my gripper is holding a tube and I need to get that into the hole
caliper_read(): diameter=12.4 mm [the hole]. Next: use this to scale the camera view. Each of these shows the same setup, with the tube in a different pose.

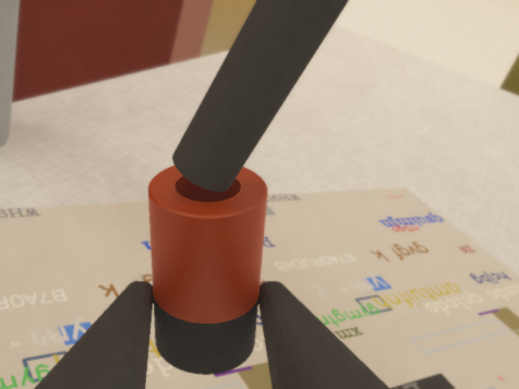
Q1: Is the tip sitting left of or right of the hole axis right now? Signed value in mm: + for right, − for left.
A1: -1.1
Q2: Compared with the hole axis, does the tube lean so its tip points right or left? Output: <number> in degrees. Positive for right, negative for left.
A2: -26.6
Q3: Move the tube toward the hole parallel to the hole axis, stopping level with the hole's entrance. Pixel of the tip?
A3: (201, 189)
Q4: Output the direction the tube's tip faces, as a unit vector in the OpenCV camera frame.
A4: [-0.45, 0.68, 0.58]

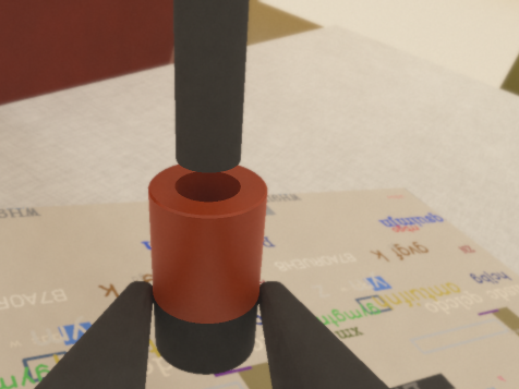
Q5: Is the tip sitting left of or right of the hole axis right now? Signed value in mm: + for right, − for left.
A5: 0.0
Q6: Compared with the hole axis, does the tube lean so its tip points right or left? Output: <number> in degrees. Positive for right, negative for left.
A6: 0.0
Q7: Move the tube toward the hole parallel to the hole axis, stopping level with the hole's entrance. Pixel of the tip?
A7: (207, 185)
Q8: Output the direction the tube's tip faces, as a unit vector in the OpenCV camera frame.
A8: [0.00, 0.82, 0.58]

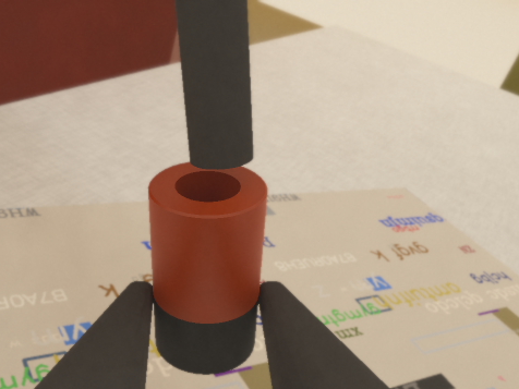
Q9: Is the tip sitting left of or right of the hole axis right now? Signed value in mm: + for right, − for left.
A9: 2.5
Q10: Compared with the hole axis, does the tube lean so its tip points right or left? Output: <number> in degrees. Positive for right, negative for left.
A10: 5.4
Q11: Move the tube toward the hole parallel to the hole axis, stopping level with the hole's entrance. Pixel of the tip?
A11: (220, 180)
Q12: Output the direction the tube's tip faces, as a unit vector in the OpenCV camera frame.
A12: [0.09, 0.88, 0.47]

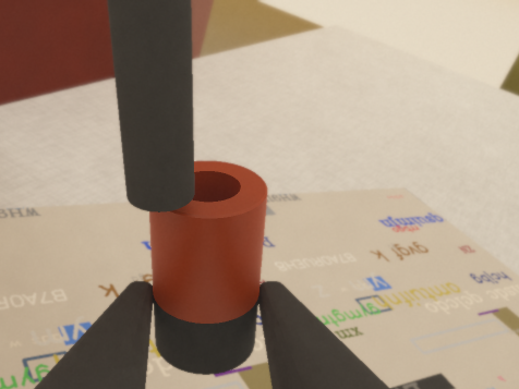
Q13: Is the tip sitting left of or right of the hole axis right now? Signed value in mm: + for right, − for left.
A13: -8.6
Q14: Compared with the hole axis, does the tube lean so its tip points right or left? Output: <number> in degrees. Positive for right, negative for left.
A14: 1.1
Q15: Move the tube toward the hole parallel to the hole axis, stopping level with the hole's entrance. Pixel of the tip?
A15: (161, 205)
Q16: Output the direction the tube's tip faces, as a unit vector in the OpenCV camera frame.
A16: [0.02, 0.78, 0.62]

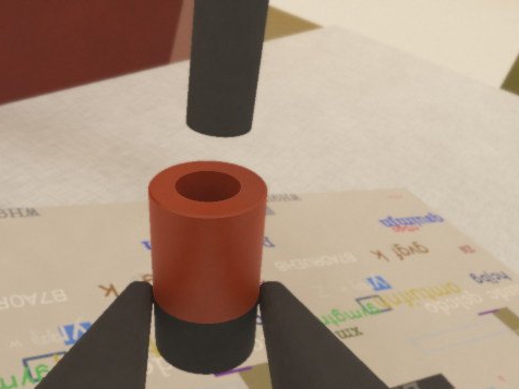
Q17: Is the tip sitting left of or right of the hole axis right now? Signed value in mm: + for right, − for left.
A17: 1.7
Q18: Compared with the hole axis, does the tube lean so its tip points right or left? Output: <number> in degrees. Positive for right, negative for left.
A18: -4.1
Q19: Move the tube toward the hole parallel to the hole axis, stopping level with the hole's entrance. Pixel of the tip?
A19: (217, 180)
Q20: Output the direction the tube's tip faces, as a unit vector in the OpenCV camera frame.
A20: [-0.07, 0.81, 0.58]

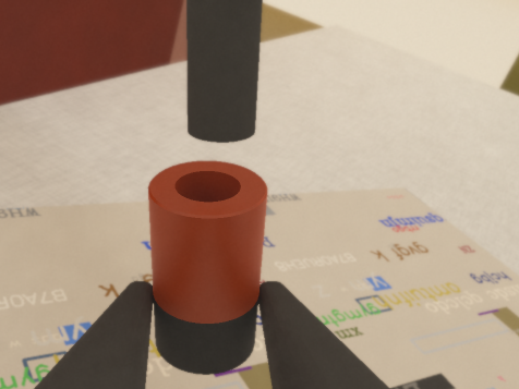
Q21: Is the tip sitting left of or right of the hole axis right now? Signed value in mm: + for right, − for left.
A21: 2.2
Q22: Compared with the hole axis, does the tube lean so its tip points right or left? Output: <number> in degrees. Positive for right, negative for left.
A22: 0.4
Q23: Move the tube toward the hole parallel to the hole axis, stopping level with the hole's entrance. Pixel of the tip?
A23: (219, 187)
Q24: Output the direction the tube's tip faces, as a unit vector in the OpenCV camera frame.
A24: [0.00, 0.85, 0.53]

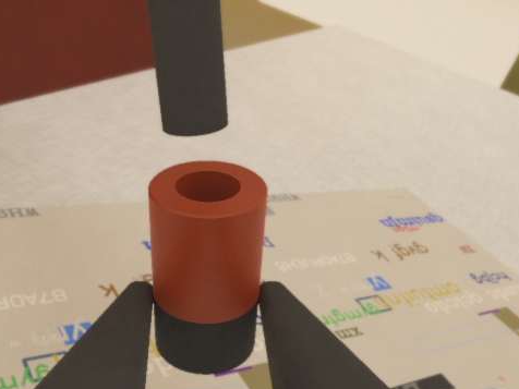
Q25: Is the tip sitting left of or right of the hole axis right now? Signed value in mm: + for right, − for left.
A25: -2.4
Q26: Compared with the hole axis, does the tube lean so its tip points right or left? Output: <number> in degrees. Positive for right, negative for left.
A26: 5.6
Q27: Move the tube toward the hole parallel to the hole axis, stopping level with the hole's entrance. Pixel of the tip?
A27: (195, 180)
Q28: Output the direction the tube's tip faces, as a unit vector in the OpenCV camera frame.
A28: [0.10, 0.86, 0.50]

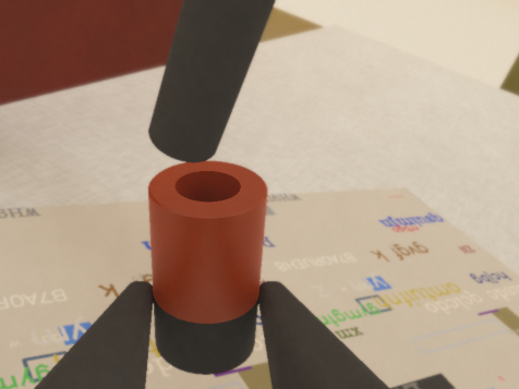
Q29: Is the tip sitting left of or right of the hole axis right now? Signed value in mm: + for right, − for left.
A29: -4.4
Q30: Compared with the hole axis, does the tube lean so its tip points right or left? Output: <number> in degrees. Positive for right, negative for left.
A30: -15.5
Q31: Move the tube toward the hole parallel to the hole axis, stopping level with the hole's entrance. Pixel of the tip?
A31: (183, 202)
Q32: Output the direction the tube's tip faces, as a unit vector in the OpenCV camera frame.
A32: [-0.26, 0.61, 0.74]
